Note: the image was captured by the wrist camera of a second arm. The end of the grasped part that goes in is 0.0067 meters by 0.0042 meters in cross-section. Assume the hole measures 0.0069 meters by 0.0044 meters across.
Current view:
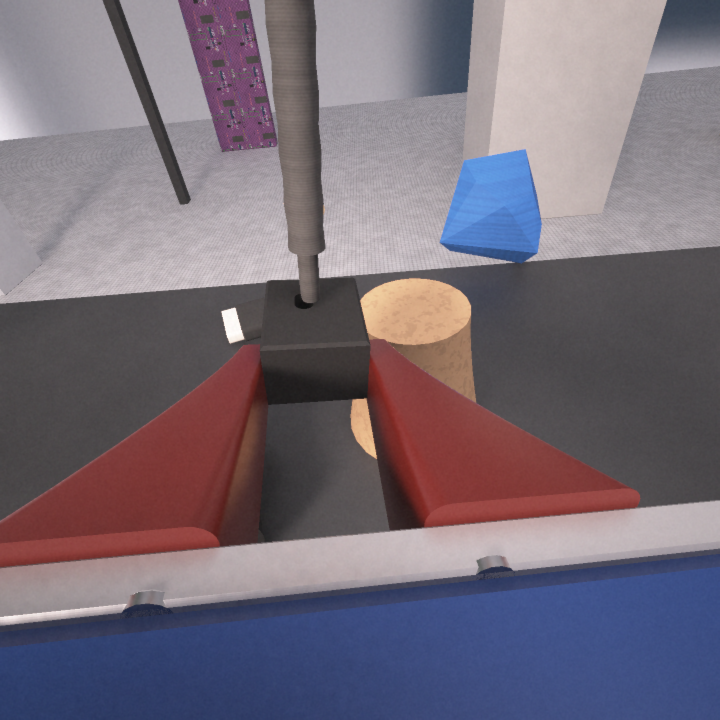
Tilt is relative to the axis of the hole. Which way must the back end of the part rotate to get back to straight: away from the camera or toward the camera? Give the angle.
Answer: Toward the camera, 2.0°

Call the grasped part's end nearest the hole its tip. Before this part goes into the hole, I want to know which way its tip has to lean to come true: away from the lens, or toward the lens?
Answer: Away from the lens

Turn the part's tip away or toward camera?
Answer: away

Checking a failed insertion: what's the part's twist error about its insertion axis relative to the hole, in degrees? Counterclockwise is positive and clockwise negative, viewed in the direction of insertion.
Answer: 6.5°

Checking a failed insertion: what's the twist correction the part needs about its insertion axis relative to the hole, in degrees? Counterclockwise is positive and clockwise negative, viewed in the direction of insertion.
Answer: -6.5°

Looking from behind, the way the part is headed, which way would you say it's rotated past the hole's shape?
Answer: Counterclockwise.

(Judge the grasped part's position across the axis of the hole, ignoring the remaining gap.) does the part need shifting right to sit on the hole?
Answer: no
